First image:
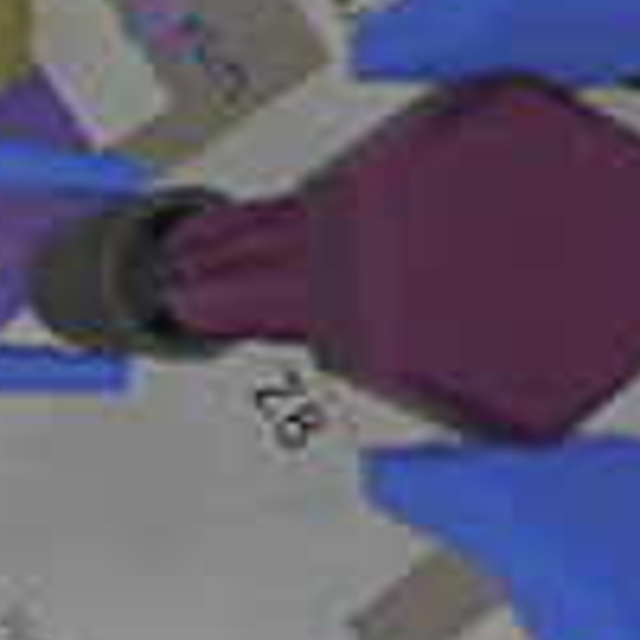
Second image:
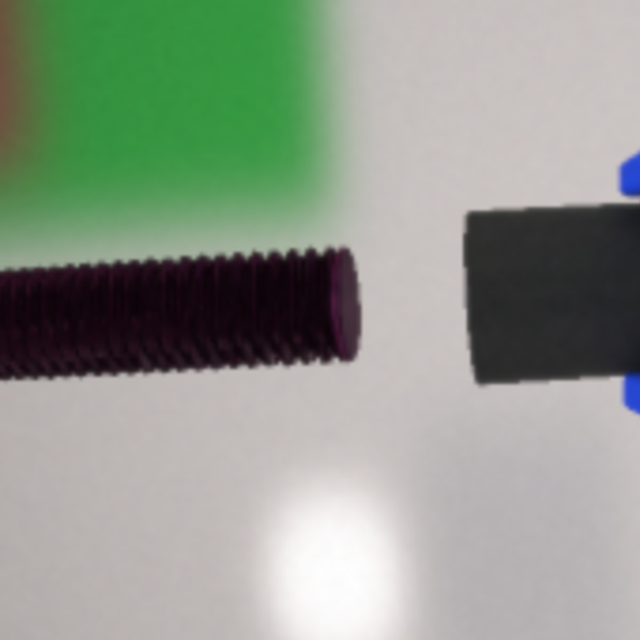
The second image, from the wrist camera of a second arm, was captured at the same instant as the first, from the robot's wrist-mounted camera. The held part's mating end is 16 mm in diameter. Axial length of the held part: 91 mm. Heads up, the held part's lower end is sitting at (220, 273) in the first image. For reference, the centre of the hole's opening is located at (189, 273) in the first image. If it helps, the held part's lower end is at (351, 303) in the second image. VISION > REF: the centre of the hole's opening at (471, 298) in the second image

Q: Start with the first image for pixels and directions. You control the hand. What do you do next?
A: It's lined up and straight, so slide it straight in.
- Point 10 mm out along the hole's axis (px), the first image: (208, 272)
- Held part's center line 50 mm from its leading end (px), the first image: (352, 266)
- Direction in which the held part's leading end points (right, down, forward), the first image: [-0.40, -0.01, 0.92]
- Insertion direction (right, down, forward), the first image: [-0.40, -0.01, 0.92]
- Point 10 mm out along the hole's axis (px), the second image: (396, 302)
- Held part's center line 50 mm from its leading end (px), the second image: (19, 324)
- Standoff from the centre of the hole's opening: 1.61 cm
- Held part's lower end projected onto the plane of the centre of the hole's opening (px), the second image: (471, 296)
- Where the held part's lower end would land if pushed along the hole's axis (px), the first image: (190, 275)
